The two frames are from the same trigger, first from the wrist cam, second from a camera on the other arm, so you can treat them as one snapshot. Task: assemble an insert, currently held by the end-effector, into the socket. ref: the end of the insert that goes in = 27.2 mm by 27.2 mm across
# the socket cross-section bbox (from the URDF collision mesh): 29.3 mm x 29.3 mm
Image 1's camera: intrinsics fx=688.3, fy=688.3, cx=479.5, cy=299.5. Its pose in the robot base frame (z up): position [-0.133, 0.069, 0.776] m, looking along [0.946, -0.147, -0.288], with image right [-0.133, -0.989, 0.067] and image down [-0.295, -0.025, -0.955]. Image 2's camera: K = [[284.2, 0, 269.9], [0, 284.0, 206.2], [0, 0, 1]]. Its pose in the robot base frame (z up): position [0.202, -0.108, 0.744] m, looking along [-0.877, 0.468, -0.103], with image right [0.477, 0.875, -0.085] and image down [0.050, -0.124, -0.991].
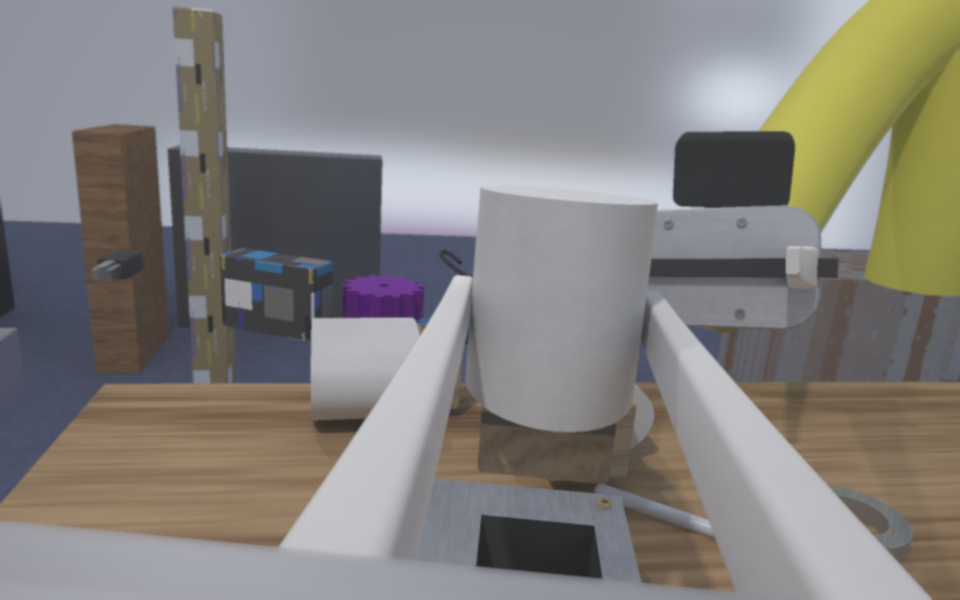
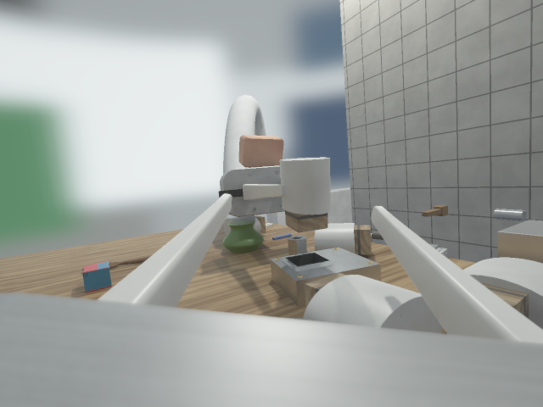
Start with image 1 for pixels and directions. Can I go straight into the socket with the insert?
No. Tilt the insert's top 5° nearer to the camera, pivoting on its bottom. Shift the insert 2 mm to the right and 1 mm further from the camera. Then slide it straight in.
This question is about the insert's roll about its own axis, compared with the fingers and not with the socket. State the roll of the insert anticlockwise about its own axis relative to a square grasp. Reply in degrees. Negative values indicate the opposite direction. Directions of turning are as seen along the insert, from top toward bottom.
0
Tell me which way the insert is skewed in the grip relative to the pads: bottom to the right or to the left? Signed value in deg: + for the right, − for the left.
0
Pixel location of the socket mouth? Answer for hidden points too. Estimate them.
(538, 556)
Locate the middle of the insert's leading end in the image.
(540, 452)
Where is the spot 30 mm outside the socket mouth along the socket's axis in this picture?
(550, 443)
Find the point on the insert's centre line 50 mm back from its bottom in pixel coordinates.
(562, 232)
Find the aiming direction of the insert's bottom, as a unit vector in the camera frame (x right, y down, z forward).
[-0.08, 0.98, 0.20]
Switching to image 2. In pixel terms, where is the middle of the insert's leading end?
(306, 226)
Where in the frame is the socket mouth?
(306, 259)
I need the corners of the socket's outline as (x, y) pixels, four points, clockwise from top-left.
(284, 257), (314, 252), (330, 260), (297, 266)
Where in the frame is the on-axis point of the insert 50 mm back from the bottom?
(303, 168)
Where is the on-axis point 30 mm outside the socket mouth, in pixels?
(304, 225)
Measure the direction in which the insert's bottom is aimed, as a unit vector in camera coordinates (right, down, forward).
[0.06, 0.98, 0.19]
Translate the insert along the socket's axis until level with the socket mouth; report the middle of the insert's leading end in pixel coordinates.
(308, 258)
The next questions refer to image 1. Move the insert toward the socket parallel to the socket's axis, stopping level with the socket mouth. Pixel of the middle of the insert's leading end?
(529, 557)
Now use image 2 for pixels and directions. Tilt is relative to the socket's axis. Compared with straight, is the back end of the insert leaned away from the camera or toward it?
Toward the camera
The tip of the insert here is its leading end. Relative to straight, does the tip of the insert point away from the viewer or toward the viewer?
away
